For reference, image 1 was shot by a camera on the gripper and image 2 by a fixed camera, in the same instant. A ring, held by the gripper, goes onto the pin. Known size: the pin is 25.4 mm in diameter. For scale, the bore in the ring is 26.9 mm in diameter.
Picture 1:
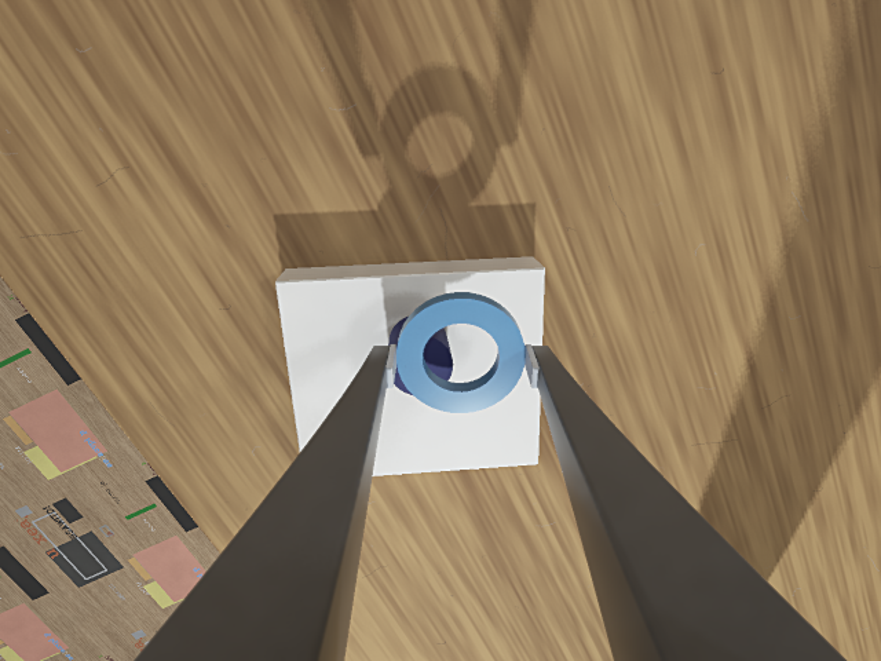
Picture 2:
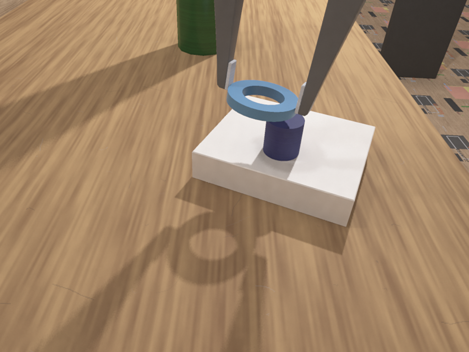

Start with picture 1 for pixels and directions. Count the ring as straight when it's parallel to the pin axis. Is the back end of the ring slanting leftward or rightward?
It slants leftward.

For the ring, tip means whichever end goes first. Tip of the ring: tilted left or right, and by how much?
Right by 5°

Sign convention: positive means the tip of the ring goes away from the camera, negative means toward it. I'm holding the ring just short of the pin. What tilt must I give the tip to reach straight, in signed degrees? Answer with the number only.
4

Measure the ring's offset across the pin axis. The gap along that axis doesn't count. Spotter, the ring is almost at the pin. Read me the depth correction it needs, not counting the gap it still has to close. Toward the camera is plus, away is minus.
-8.5 mm

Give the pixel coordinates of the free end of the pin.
(420, 366)

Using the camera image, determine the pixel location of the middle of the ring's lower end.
(460, 350)

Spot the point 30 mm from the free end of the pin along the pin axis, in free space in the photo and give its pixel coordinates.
(423, 402)

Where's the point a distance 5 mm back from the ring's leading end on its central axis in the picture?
(460, 356)

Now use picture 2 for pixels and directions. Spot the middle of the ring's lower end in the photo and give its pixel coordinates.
(261, 104)

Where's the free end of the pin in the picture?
(285, 118)

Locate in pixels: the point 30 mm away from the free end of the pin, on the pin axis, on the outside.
(292, 75)

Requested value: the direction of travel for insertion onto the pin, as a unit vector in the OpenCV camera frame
[-0.05, 0.78, 0.63]

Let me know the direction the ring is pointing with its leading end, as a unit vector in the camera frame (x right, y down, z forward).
[-0.15, 0.80, 0.58]

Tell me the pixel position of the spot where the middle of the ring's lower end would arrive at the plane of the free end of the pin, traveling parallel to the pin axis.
(259, 120)

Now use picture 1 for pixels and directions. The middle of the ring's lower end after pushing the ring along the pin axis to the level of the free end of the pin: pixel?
(456, 338)

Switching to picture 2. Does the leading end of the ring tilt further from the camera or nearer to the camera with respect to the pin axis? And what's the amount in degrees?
3° nearer
